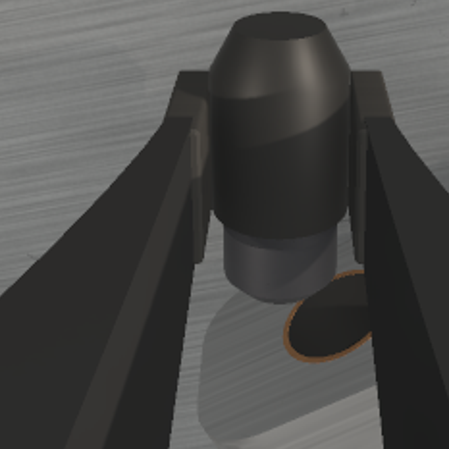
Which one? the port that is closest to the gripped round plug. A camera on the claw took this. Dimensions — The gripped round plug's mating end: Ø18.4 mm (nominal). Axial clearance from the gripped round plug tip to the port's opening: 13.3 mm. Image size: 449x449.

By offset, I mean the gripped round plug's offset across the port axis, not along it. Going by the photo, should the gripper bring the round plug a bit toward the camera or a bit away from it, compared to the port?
A bit away from the camera, 3 mm.
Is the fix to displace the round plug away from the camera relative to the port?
Yes
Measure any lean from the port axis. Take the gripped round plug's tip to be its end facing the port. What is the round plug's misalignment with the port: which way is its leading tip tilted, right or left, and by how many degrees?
Left, 26.9 degrees
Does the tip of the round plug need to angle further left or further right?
Further right
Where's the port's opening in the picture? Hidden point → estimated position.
(336, 314)
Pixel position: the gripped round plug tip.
(280, 280)
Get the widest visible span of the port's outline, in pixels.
110 px
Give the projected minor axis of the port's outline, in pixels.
67 px
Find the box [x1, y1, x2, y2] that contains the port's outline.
[288, 274, 386, 357]
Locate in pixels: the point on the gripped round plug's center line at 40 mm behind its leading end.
(279, 49)
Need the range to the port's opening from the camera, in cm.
17.0 cm
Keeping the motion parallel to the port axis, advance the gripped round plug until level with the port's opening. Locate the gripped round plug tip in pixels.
(316, 339)
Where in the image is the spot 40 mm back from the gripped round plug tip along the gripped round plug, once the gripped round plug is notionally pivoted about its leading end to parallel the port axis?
(159, 83)
